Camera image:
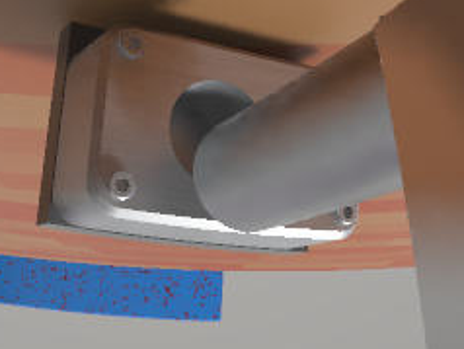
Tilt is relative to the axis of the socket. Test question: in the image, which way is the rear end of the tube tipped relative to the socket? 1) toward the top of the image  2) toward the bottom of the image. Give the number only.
1

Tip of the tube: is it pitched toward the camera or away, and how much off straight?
Away, 5°

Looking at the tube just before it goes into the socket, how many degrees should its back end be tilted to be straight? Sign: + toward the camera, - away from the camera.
-5°

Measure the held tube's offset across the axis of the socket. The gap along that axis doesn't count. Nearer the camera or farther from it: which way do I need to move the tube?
Farther from it.

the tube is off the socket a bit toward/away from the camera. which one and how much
toward, 3.6 mm

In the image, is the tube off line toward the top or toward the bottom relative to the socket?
Toward the bottom
